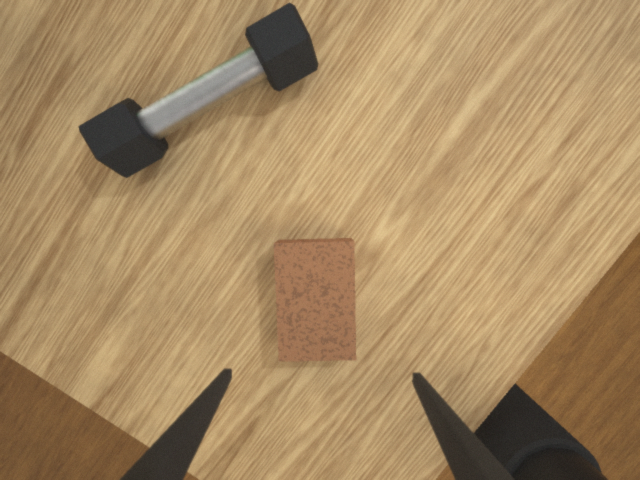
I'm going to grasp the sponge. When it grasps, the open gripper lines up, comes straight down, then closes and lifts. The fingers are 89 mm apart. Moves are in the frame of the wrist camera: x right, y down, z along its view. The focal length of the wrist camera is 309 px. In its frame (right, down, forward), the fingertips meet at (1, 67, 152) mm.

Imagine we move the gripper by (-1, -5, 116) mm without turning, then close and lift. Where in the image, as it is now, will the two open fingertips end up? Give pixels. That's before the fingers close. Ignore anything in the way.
(268, 310) and (371, 312)

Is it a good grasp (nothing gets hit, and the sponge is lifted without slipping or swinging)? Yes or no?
Yes

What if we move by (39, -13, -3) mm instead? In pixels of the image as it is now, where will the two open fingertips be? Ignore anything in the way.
(310, 350) and (495, 354)

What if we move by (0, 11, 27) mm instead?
(245, 371) and (398, 374)
